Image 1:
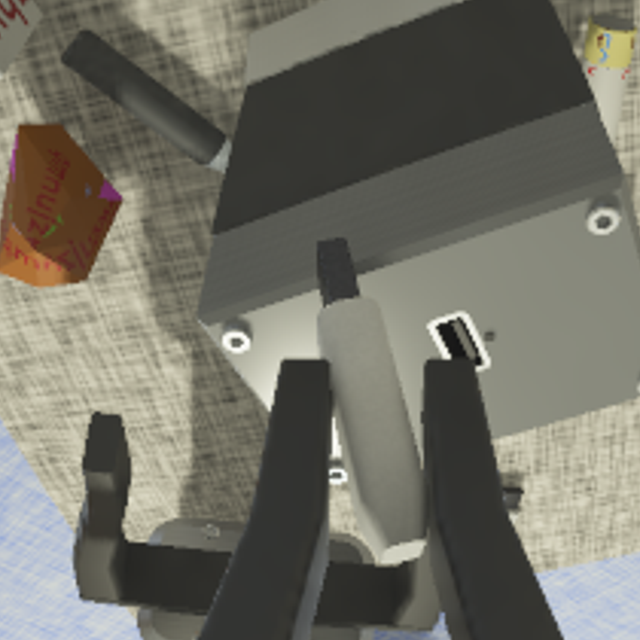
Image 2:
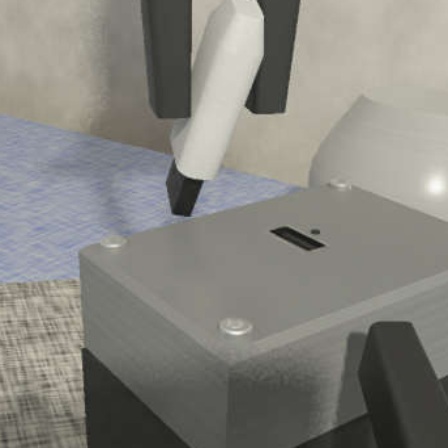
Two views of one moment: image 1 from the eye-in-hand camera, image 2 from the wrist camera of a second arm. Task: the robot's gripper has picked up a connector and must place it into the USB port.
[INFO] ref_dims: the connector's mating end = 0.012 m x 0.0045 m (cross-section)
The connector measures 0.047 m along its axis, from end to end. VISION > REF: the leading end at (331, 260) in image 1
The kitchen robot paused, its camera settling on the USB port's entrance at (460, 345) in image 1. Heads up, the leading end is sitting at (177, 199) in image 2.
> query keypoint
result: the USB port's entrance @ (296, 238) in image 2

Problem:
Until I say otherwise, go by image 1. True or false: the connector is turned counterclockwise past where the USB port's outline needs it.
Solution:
False
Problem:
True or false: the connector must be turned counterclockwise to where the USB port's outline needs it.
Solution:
True
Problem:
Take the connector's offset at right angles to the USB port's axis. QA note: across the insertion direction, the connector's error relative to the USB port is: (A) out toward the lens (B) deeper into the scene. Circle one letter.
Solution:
A
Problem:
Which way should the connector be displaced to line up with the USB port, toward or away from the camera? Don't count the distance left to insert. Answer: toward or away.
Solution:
away
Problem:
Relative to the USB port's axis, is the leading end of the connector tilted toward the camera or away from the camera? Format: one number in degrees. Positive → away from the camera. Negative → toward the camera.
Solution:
-19
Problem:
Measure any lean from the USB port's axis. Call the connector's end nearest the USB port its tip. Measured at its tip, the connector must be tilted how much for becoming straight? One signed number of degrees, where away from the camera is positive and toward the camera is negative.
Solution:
+19°
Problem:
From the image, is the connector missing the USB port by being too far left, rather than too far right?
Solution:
Yes
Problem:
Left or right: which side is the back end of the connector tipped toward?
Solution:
Right
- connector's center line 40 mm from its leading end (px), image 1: (390, 501)
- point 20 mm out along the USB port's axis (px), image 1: (469, 432)
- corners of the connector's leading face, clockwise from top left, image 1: (316, 240), (345, 235), (344, 278), (317, 282)
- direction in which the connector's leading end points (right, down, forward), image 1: [-0.22, -0.85, 0.49]
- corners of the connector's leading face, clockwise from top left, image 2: (165, 182), (183, 185), (190, 217), (171, 215)
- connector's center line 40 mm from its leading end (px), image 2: (233, 41)
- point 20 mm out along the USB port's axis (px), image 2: (304, 146)
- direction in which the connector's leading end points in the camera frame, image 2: [-0.25, 0.71, 0.66]
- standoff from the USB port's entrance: 0.2 cm
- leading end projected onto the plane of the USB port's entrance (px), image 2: (177, 209)
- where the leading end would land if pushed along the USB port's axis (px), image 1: (331, 250)
